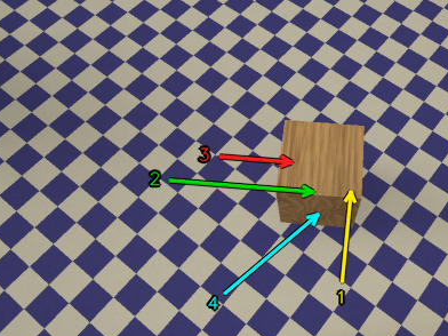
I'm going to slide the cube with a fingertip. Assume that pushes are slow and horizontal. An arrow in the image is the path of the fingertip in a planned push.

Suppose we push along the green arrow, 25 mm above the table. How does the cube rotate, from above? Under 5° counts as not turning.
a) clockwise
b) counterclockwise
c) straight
b
